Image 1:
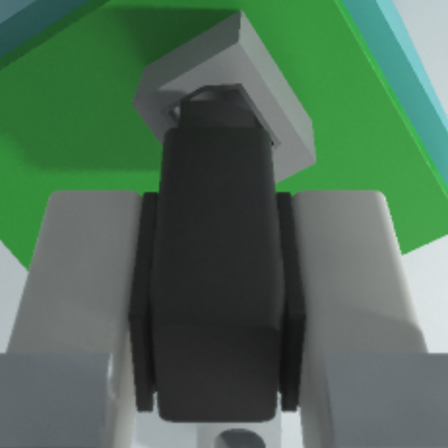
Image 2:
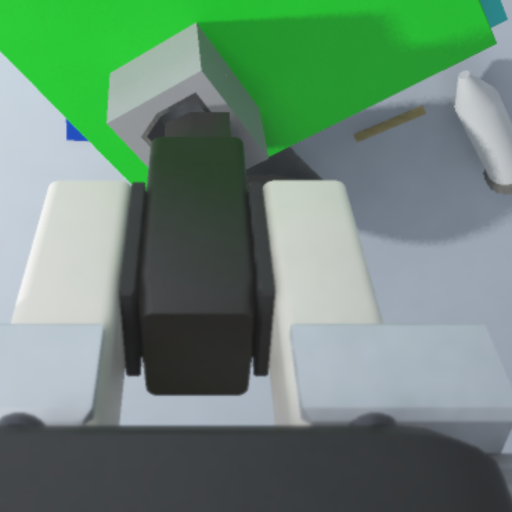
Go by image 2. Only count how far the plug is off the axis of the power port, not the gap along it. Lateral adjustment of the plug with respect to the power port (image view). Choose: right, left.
Left

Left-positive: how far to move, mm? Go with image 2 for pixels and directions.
1.3 mm

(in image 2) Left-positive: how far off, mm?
-1.3 mm

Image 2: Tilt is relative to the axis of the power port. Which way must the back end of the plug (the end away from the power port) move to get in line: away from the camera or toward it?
Away from the camera

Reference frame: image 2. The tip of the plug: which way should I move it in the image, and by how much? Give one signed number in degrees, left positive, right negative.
3°

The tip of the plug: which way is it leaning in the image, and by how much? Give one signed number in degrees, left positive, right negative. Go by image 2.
-3°

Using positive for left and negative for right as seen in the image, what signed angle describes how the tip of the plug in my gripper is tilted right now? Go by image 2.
-3°

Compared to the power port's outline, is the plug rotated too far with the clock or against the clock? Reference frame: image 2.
with
